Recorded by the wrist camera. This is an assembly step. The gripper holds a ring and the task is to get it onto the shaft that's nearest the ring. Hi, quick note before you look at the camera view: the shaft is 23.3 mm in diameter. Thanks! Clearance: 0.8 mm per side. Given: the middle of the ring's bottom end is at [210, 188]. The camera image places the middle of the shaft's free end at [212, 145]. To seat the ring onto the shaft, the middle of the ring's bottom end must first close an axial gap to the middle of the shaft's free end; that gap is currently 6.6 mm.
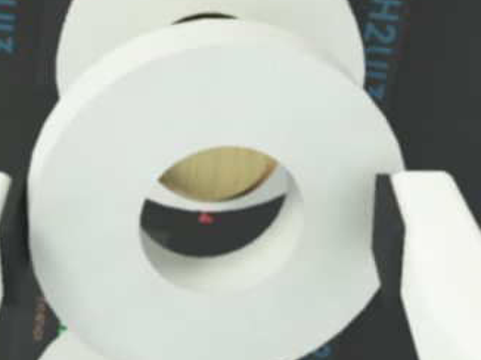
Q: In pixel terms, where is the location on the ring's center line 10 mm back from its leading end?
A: [222, 221]
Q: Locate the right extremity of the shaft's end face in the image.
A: [271, 144]
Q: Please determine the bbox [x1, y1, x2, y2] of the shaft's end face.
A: [152, 90, 271, 198]
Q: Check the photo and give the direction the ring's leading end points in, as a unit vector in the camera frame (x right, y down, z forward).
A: [-0.15, -0.31, 0.94]
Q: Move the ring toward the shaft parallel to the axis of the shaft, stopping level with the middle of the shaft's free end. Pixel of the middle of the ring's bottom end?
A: [209, 168]
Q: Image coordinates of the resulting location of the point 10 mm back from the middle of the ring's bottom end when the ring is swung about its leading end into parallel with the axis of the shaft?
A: [211, 221]
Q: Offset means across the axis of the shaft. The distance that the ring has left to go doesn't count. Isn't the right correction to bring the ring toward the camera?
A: Yes
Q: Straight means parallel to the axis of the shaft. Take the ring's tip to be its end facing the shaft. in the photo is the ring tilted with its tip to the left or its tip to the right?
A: left
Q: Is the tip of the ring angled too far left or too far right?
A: Too far left
